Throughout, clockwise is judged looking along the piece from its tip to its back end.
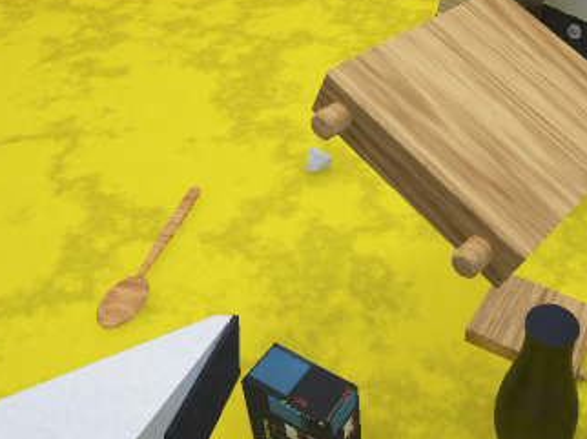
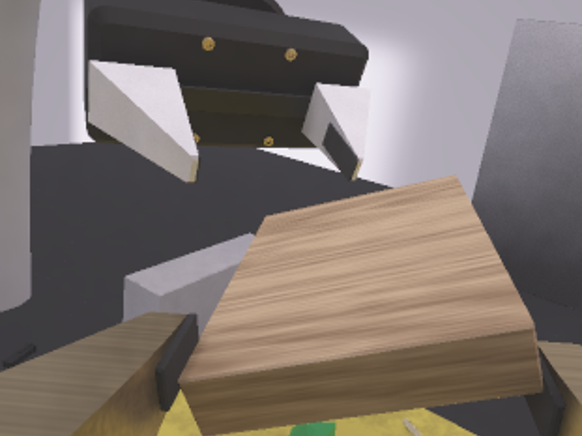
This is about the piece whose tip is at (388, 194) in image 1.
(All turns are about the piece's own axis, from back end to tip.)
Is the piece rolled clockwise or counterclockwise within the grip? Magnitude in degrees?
16 degrees clockwise
